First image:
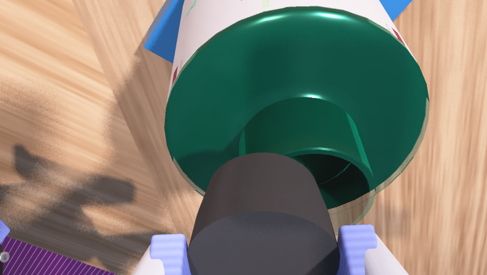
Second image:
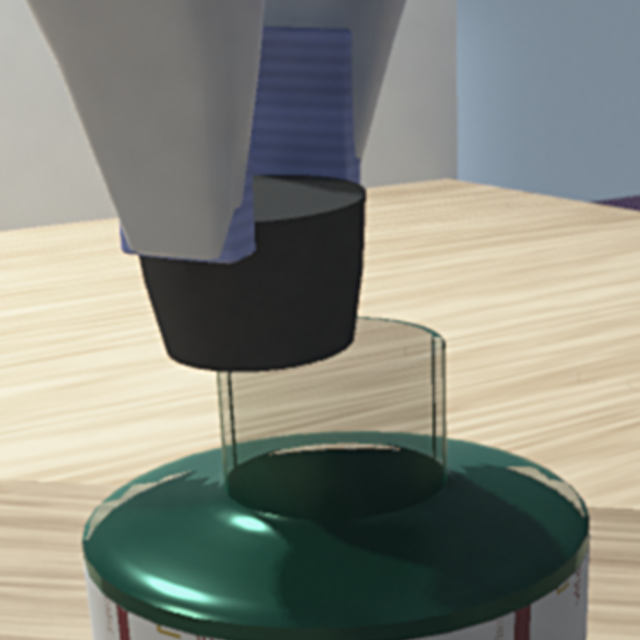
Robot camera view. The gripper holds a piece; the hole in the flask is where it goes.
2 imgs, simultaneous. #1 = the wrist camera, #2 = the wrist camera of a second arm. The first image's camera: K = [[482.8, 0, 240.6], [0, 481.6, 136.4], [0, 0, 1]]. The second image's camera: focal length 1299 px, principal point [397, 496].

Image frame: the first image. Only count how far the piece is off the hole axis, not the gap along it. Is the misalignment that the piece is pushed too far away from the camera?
No
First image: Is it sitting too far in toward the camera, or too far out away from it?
Too far in toward the camera
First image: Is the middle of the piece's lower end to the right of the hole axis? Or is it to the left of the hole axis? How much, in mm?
left, 11.9 mm
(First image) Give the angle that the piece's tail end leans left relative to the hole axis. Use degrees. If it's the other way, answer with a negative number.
+3.0
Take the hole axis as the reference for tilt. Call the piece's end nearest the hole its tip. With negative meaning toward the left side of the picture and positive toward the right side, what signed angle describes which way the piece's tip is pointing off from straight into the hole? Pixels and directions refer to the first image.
+3.0°
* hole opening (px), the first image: [308, 199]
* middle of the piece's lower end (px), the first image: [262, 193]
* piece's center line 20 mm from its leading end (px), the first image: [263, 256]
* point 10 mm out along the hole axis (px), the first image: [313, 227]
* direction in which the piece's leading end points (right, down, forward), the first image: [0.03, -0.62, 0.78]
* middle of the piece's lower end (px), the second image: [260, 342]
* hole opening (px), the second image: [330, 343]
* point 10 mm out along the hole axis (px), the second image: [327, 281]
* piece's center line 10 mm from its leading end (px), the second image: [255, 278]
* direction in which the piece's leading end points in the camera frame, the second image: [0.04, 0.91, 0.41]
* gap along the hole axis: 2.9 mm
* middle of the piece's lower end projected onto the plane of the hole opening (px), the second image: [262, 360]
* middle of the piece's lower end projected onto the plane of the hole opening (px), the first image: [261, 186]
